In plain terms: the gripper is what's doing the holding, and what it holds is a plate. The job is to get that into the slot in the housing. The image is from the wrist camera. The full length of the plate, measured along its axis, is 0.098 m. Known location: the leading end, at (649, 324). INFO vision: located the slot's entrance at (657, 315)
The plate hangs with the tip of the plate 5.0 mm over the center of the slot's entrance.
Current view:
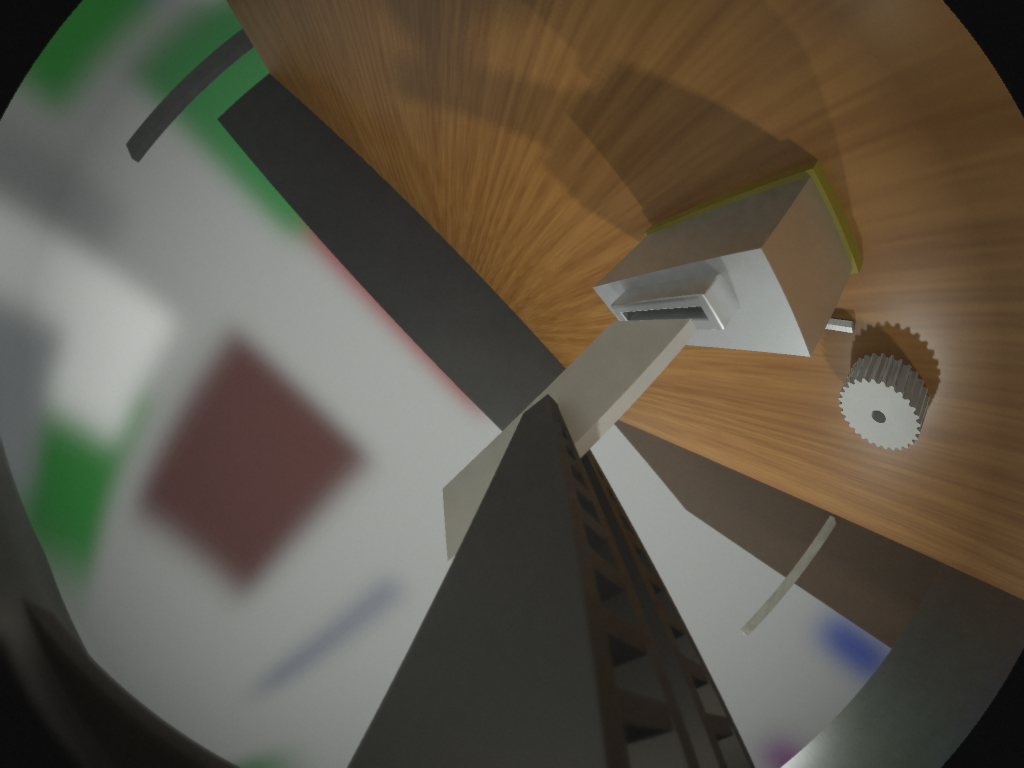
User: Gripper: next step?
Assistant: It's lined up and straight, so guide it straight in.
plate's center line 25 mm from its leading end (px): (603, 373)
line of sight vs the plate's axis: 65 deg
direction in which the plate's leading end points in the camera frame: [0.72, -0.70, 0.05]
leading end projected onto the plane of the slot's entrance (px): (657, 315)
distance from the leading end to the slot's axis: 0.0000 m
